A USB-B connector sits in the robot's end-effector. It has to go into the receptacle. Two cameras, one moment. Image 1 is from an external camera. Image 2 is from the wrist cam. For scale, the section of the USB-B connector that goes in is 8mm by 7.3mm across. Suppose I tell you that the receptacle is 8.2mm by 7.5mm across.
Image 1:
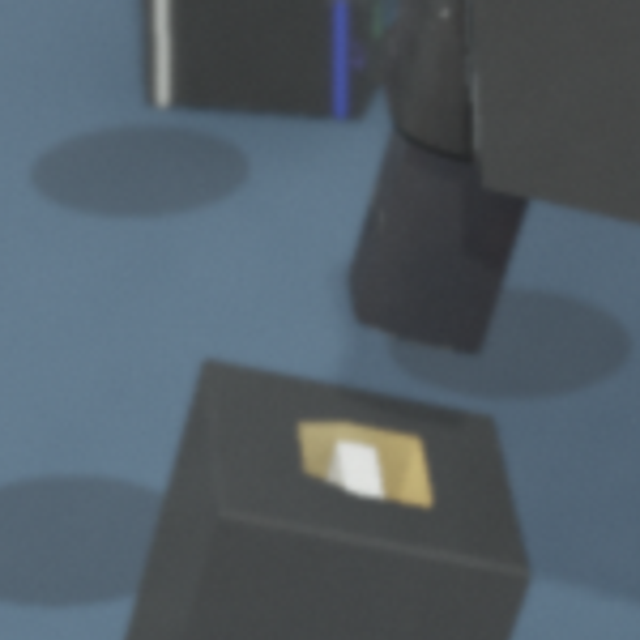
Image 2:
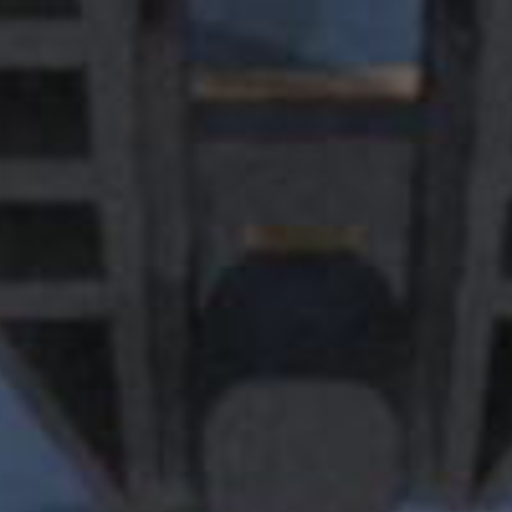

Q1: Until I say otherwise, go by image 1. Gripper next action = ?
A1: It's lined up and straight, so push it straight in.
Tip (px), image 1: (410, 313)
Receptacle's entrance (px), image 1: (364, 459)
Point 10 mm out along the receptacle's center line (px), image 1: (411, 309)
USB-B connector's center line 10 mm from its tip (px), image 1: (460, 154)
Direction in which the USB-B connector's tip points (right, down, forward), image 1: [-0.22, 0.79, 0.58]
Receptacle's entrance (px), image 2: (300, 282)
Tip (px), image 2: (300, 307)
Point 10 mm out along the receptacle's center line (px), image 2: (300, 308)
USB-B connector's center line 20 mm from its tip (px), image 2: (300, 370)
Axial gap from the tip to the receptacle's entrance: 9.7 mm
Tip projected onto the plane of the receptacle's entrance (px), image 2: (301, 282)
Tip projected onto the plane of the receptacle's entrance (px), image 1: (364, 460)
